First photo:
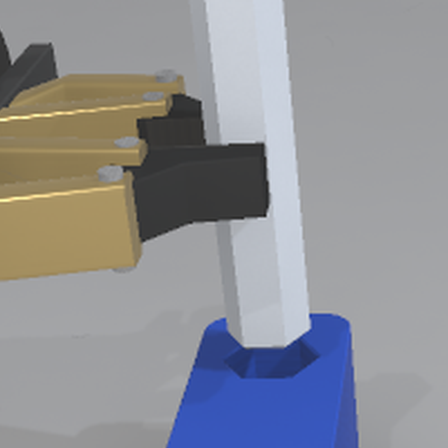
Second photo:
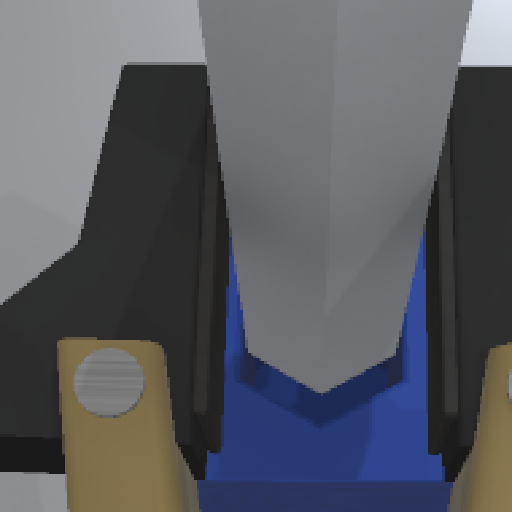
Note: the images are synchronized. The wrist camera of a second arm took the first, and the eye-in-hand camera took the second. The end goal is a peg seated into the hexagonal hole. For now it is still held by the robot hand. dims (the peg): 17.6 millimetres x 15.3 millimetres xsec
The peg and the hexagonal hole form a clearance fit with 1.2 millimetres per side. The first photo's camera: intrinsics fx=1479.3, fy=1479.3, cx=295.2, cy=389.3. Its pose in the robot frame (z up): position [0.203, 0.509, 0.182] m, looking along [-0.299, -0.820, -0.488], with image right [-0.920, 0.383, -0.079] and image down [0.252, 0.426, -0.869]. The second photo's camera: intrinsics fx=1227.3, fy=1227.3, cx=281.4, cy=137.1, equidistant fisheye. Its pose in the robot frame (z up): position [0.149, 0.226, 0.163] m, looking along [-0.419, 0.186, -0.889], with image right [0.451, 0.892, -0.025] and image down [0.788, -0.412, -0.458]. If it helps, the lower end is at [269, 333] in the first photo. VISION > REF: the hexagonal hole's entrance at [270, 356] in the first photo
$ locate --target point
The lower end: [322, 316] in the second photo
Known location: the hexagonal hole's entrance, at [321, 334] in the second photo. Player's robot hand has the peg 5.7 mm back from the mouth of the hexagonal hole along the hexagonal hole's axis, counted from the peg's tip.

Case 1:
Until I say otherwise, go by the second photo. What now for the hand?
It's lined up and straight, so slide it straight in.
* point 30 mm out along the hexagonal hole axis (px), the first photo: [258, 226]
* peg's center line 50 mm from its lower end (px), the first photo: [246, 105]
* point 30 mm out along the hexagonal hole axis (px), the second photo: [323, 227]
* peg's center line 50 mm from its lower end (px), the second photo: [330, 78]
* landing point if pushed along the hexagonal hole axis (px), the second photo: [321, 332]
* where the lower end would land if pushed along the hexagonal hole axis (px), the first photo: [271, 356]
